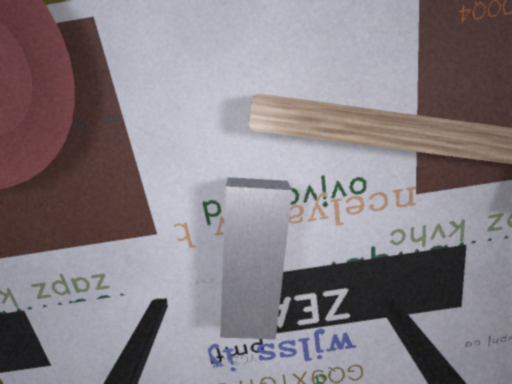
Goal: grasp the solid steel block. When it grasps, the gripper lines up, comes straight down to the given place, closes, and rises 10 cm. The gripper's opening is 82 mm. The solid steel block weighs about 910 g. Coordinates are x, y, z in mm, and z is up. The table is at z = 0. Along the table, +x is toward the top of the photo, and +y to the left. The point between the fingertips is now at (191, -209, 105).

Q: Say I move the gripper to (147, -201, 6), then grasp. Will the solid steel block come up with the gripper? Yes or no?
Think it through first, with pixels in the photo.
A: Open fingertips: (196, 262) and (304, 261)
Their height above the table: 6 mm
Way in: clear.
The fingers overlap it by 16 mm from their tips.
Width at the pads: 42 mm
Once gripped, the pads press on it head-on.
Weight: about 910 g
Center of mass: (252, 261), 4 mm horizontally from the middle of where it's gripped
The pads can hold that.
Answer: Yes

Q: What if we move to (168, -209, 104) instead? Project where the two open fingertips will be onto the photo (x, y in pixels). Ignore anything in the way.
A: (173, 346) and (371, 344)
